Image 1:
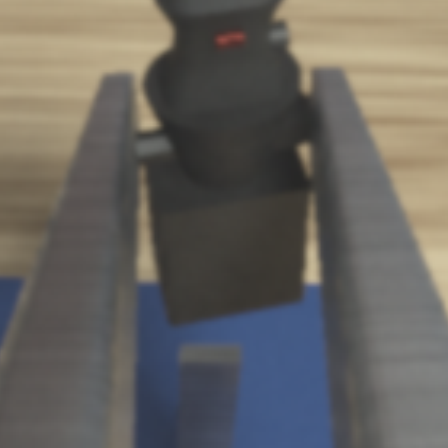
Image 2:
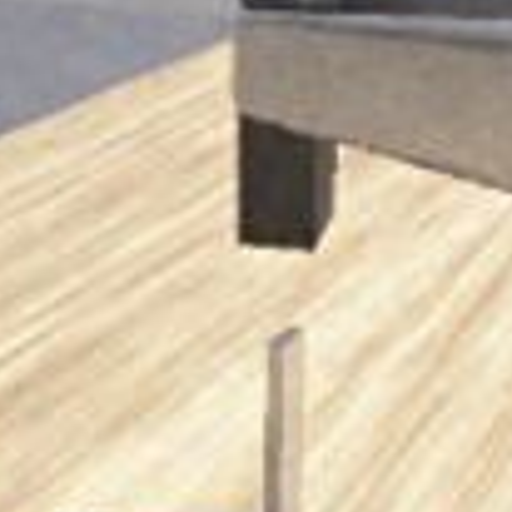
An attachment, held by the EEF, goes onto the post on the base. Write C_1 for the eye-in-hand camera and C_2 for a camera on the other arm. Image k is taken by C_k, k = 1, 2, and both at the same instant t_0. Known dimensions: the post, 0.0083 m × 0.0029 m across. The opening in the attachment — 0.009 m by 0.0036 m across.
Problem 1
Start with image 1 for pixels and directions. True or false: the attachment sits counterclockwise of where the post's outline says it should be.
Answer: True.

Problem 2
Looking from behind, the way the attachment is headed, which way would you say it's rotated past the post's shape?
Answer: Counterclockwise.

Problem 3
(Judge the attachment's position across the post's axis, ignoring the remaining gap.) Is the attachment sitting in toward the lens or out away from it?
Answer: out

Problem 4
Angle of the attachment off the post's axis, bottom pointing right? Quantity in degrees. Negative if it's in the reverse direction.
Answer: 4

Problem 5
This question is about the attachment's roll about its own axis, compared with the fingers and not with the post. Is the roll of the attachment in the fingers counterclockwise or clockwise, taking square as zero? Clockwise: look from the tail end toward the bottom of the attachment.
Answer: counterclockwise

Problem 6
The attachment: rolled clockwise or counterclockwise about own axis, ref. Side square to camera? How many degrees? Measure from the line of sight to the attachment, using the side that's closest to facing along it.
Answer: 11 degrees counterclockwise

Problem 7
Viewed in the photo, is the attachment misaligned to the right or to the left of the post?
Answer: Right

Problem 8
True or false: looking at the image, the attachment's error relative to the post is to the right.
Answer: True
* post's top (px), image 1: (210, 353)
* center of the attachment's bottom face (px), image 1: (227, 278)
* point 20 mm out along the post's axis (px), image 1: (217, 265)
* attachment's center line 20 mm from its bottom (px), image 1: (224, 175)
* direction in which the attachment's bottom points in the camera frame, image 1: [0.01, 0.71, 0.71]
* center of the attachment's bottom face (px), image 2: (286, 228)
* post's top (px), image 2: (286, 335)
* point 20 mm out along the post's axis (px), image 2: (289, 204)
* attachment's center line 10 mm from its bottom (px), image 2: (287, 163)
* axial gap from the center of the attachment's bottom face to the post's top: 15.8 mm
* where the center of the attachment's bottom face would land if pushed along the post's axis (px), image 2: (284, 330)
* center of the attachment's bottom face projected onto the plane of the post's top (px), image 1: (221, 347)

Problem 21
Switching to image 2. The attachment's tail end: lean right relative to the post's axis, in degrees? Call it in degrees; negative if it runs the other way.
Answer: 0
